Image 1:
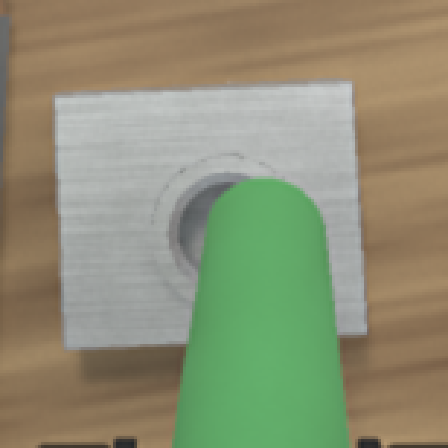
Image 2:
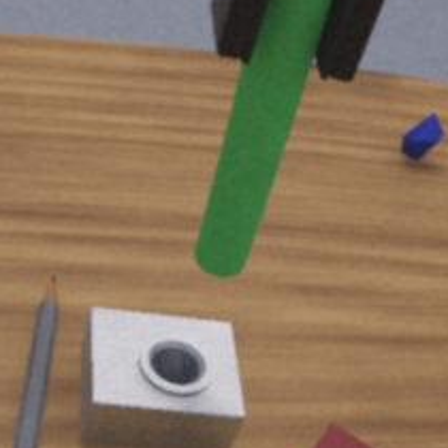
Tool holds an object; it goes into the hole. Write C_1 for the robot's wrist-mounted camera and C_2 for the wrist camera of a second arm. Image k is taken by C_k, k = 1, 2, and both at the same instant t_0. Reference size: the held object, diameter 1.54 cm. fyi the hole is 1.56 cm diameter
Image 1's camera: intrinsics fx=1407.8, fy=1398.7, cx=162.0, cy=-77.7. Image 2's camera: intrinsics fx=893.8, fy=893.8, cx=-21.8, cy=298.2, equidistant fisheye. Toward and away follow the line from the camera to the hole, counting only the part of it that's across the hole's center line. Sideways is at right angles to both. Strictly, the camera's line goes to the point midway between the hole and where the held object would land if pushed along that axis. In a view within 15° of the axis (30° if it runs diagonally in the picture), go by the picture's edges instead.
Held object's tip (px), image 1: (265, 236)
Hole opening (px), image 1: (228, 233)
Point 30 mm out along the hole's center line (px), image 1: (239, 263)
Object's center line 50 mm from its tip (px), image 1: (261, 407)
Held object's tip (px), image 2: (220, 256)
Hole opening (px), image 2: (177, 362)
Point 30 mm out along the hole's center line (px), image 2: (202, 293)
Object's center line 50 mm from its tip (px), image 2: (258, 129)
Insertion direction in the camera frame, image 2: [-0.08, 0.70, 0.71]
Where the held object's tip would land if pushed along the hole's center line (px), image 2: (185, 351)
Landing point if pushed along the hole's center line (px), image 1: (246, 200)

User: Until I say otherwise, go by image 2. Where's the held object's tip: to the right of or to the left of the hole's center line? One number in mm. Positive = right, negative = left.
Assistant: 1

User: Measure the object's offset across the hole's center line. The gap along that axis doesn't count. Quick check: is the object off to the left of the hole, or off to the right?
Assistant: It's off to the right.

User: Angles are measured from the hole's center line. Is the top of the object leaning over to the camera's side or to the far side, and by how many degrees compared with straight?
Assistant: To the camera's side, 11 degrees.

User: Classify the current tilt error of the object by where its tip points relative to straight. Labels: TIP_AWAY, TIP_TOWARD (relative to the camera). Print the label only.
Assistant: TIP_AWAY

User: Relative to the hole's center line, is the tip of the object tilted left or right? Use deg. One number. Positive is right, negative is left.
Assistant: 1

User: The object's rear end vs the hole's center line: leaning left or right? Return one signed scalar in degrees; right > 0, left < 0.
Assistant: -1

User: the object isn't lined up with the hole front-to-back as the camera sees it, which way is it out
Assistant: back, away from the camera

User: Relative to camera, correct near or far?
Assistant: Near

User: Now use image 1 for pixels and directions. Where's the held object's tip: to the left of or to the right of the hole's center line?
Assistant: Right
